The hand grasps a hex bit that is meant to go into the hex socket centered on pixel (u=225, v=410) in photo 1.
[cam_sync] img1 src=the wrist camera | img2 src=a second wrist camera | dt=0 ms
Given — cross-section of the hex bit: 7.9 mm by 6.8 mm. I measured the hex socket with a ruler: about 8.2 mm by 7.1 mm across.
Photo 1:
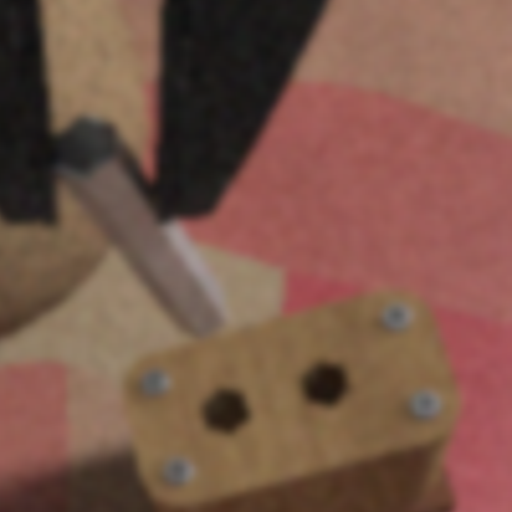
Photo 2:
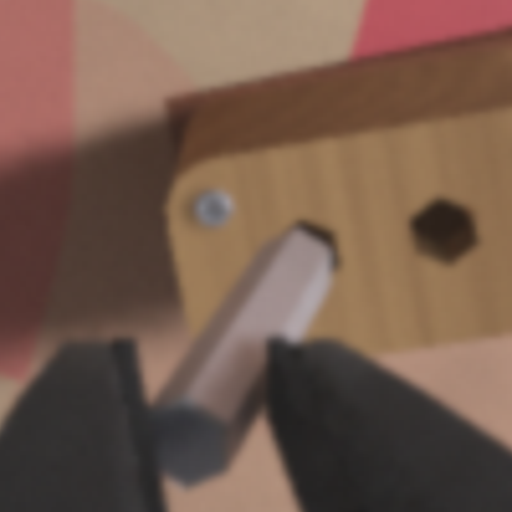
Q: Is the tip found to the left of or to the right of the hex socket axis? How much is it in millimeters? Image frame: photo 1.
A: 0.6 mm left
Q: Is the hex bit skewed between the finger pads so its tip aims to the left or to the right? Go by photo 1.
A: right
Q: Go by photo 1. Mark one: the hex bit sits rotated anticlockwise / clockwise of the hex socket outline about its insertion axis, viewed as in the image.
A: clockwise
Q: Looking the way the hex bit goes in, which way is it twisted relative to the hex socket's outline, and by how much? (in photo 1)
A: Clockwise, 11°
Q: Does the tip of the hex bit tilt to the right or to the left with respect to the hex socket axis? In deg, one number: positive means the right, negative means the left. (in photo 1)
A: +11
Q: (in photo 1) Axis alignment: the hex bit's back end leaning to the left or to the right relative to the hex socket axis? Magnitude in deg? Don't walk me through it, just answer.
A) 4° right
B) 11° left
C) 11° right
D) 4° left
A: B
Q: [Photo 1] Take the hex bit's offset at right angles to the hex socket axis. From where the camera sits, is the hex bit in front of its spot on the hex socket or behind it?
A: behind
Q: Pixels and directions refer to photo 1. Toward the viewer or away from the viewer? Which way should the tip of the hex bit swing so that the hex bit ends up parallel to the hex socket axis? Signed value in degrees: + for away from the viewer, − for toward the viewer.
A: 0
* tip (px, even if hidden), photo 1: [203, 314]
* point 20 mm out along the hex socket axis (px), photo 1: [216, 361]
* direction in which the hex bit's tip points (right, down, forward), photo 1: [0.33, 0.23, 0.92]
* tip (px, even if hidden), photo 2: [296, 263]
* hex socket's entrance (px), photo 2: [306, 253]
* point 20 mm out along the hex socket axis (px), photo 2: [308, 306]
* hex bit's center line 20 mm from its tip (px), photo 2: [256, 328]
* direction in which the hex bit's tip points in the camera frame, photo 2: [0.30, -0.16, 0.94]
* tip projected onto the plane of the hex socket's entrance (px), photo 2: [295, 205]
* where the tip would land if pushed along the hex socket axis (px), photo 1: [215, 377]
